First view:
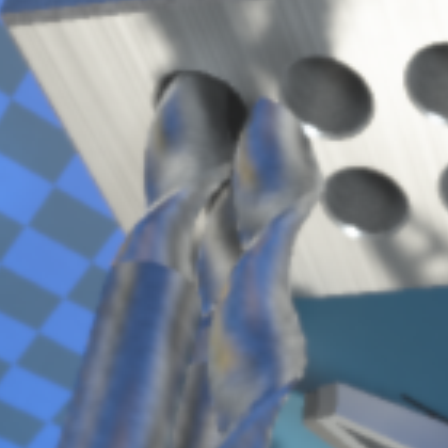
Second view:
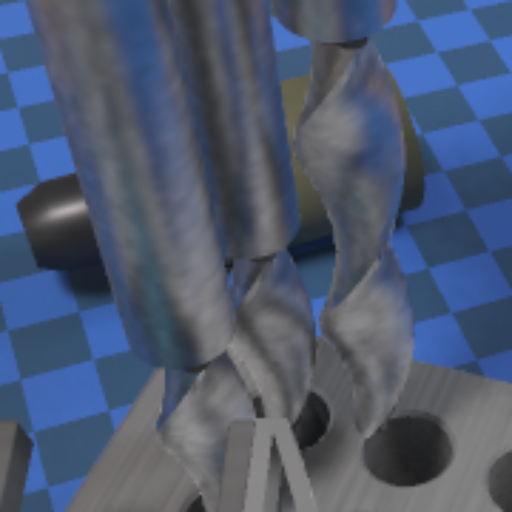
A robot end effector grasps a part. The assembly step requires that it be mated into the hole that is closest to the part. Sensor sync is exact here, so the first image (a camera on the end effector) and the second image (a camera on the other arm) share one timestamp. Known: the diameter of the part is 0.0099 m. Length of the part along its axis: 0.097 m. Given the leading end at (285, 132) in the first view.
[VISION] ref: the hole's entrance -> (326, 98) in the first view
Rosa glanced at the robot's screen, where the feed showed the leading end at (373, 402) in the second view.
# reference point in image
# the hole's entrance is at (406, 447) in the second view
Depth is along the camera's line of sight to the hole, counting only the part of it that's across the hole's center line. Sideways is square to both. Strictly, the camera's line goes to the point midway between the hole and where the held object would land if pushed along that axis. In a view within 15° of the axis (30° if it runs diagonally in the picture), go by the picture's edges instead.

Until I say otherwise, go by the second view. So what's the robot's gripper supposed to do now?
Tilt the part's back end 4 degrees farther from the camera, pivoting on its leading end. Move the part 3.2 mm right and 2.1 mm closer to the camera. Then slide it straight in.
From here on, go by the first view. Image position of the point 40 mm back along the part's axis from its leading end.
(250, 411)
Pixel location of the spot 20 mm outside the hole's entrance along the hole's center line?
(303, 217)
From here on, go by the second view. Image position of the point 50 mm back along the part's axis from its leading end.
(339, 45)
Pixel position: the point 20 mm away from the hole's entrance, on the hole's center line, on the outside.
(397, 328)
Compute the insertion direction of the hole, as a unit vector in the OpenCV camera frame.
[-0.05, 0.64, 0.77]
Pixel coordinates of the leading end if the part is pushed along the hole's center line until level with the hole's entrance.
(377, 435)
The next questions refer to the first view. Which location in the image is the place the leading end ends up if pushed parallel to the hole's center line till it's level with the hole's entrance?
(292, 97)
